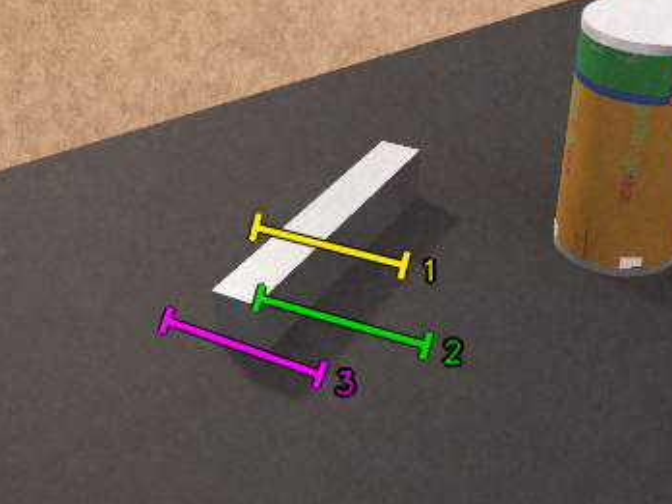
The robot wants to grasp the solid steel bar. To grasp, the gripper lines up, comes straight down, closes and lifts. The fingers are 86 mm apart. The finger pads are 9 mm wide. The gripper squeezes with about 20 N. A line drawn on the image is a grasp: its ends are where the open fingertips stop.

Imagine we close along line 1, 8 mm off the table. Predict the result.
It's held firmly, and lifts cleanly.
